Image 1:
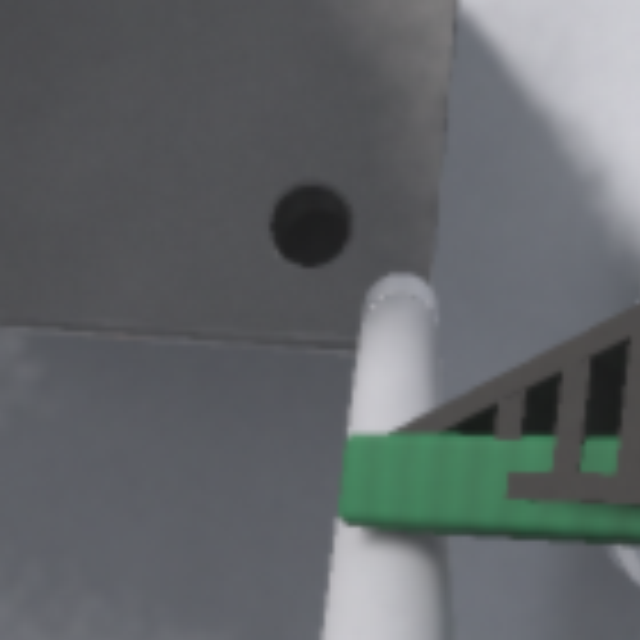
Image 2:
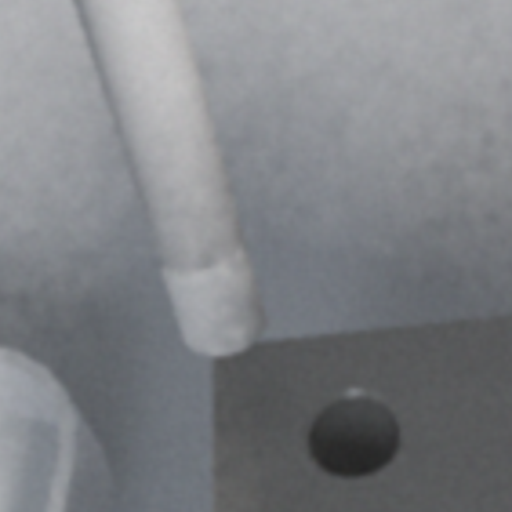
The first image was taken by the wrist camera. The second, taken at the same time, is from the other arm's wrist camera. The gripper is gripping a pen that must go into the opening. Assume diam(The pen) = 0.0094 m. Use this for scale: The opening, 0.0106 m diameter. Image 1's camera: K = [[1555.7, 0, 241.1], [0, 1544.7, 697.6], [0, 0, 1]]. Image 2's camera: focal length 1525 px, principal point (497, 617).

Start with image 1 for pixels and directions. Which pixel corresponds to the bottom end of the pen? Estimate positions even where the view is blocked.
(400, 308)

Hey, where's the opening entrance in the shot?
(310, 226)

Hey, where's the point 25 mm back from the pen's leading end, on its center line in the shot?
(398, 360)

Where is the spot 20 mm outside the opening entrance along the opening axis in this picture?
(301, 208)

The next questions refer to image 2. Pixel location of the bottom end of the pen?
(227, 334)

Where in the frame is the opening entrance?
(353, 433)

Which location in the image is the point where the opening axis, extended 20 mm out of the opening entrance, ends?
(323, 336)

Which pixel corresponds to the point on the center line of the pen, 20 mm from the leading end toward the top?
(182, 183)

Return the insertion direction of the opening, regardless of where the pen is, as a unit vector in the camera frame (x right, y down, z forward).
[0.07, 0.39, 0.92]

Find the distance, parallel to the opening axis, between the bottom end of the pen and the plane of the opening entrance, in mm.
7.3 mm

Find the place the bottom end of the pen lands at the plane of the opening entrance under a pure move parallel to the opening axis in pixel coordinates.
(241, 368)

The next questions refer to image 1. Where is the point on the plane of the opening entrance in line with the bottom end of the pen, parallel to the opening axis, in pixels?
(399, 311)

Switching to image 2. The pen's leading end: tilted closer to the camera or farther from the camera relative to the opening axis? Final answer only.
closer

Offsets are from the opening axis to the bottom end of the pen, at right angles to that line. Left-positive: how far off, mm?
9.6 mm

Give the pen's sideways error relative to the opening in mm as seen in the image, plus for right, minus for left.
-9.6 mm

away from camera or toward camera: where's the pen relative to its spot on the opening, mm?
away from camera, 13.2 mm

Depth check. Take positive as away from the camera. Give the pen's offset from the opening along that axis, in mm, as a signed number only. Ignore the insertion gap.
+13.2
